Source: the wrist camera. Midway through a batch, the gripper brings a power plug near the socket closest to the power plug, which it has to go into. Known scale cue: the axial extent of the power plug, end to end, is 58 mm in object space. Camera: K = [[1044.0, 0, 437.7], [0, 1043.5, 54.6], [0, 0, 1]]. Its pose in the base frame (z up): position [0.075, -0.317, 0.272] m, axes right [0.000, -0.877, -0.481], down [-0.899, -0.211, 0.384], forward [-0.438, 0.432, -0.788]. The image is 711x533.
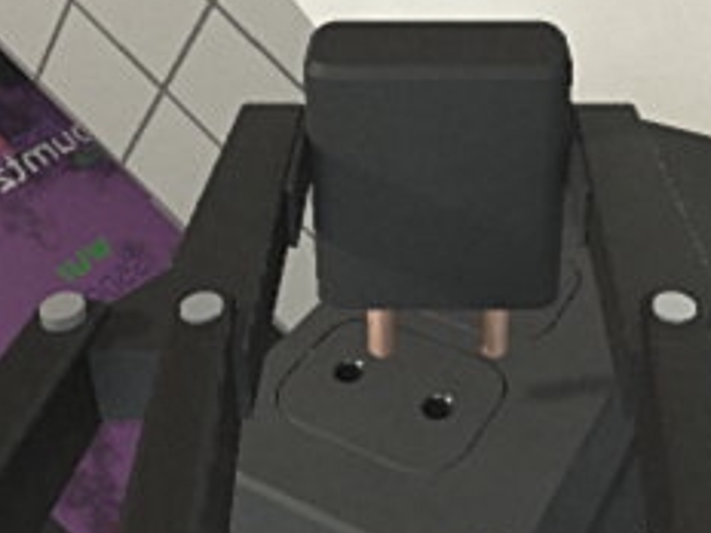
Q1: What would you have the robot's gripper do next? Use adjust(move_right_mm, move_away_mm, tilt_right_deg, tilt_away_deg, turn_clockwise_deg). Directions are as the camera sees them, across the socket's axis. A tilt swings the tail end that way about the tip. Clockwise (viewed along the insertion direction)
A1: adjust(-8.2, 7.4, 0, 0, 29)
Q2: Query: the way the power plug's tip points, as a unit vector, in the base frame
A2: [-1.00, 0.00, 0.00]
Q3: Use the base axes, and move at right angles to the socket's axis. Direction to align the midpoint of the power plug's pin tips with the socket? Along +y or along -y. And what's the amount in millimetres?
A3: 10.8 mm +y
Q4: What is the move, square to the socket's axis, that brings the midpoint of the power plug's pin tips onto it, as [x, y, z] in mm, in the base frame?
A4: [0.0, 10.8, -2.2]
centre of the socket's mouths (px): [392, 388]
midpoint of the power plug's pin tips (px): [438, 350]
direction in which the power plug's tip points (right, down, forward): [0.00, 0.90, 0.44]
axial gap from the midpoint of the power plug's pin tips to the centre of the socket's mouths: 15.5 mm
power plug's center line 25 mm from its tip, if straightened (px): [438, 228]
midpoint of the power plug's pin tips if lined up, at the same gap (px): [390, 322]
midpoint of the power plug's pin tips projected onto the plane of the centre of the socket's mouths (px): [438, 417]
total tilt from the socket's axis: 0°
